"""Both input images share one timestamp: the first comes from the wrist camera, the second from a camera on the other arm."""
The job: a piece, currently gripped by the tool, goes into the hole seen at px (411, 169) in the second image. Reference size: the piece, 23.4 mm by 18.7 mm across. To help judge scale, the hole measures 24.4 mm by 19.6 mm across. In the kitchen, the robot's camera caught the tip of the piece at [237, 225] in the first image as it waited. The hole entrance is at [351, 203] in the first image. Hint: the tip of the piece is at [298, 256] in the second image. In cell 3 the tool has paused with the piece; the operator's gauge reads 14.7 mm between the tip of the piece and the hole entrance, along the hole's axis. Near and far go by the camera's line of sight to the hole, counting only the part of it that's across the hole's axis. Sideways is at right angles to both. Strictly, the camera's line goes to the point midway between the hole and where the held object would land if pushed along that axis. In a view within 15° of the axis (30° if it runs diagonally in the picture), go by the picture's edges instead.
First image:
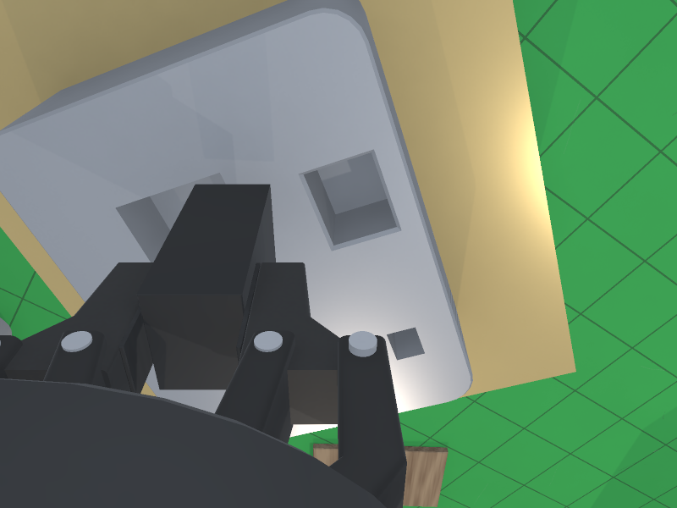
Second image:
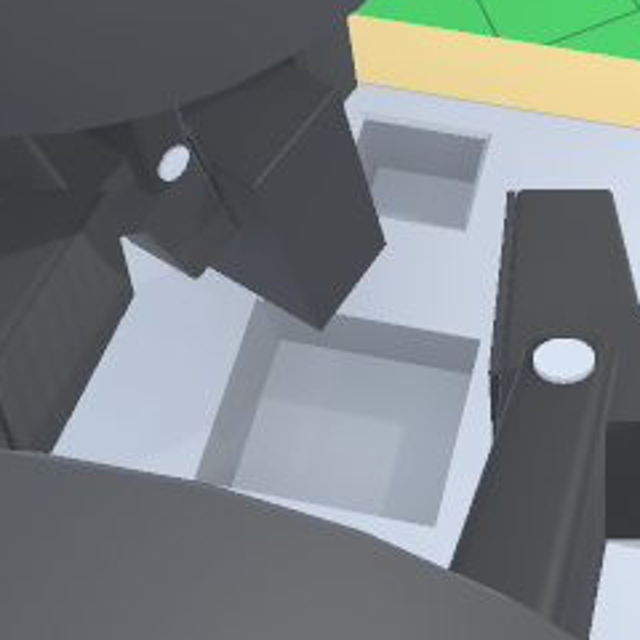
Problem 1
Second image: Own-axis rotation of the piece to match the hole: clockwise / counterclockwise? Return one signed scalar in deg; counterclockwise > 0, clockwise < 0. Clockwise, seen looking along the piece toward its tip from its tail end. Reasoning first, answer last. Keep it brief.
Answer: Across its tip, its midline runs from [264, 299] to [331, 214]
Matched to the hole, that would run from [281, 305] to [314, 208]
So it's rolled about 20° clockwise
So: 20
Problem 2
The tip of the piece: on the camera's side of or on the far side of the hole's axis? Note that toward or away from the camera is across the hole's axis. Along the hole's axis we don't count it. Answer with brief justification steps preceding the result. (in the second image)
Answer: The second image: tip at [298, 256], hole at [411, 169]
The first image: tip at [237, 225], hole at [351, 203]
Let g be the gap along the axis, d the offset away from the second image's camera, and s the offset to the right in the second image
s ≈ -23.8 mm
In the second image it looks -10.0 mm out along the axis: 0.5 g + 0.86 d + 0.09 s = -10.0
In the first image it looks 5.8 mm out along the axis: 0.46 g - 0.69 d + 0.55 s = 5.8
Solving: g = 14.6 mm, d = -17.6 mm
So: camera's side
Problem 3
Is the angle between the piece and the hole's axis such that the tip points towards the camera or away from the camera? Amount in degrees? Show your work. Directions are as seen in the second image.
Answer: If it were straight, the piece would be seen about 28° from end-on
It's seen about 30° from end-on
Its tail end leans 30 - 28 = 2° away from the camera, so its tip points towards the camera
So: towards, 2°
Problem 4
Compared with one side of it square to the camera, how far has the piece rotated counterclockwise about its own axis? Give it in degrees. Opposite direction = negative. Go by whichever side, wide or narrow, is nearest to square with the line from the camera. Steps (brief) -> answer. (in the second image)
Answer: Across its tip, its midline runs from [264, 299] to [331, 214]
Square to the camera, that would run from [246, 279] to [349, 233]
So it's rolled about 32° counterclockwise
So: 32
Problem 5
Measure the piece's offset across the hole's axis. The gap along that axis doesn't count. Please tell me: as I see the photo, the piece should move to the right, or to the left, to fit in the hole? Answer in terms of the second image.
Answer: To the right
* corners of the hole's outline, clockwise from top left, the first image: [303, 176], [371, 154], [397, 228], [333, 247]
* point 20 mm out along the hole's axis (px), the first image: [351, 240]
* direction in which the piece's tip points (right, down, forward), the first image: [0.00, -0.53, 0.85]
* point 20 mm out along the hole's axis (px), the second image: [398, 114]
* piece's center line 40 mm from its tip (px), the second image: [240, 128]
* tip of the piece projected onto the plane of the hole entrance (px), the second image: [314, 290]
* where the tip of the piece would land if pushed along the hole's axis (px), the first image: [246, 199]
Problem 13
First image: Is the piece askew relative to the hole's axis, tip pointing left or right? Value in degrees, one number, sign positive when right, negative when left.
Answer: -1
